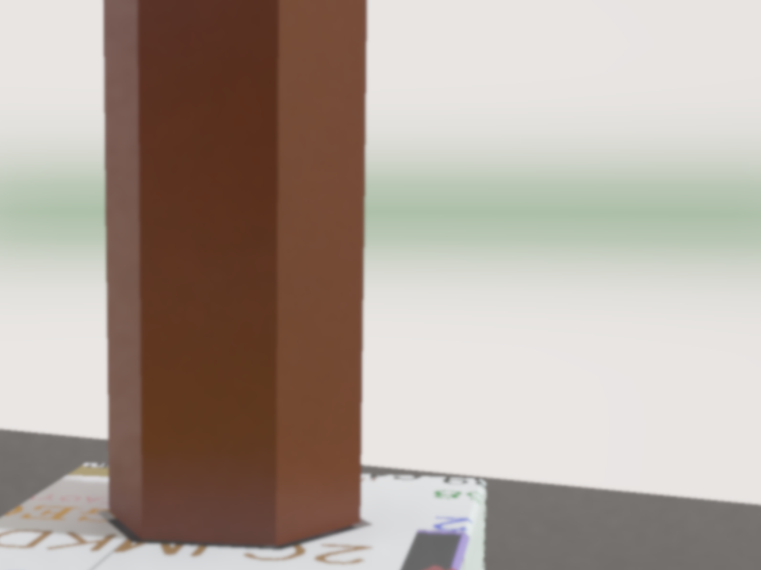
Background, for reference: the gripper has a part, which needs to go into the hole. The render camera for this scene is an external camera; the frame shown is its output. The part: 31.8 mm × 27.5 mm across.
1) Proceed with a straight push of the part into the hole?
Yes. It's lined up and straight, so push it straight in.
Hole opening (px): (232,518)
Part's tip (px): (232,516)
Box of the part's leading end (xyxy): [112, 492, 354, 545]
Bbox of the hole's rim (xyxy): [109, 493, 357, 547]
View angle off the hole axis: 77°
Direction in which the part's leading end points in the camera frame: [0.00, 0.99, 0.16]
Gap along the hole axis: 0.2 mm
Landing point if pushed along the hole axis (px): (232,518)
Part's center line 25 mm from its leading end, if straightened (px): (232,314)
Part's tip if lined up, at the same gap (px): (232,517)
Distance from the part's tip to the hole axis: 0.1 mm
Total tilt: 0°
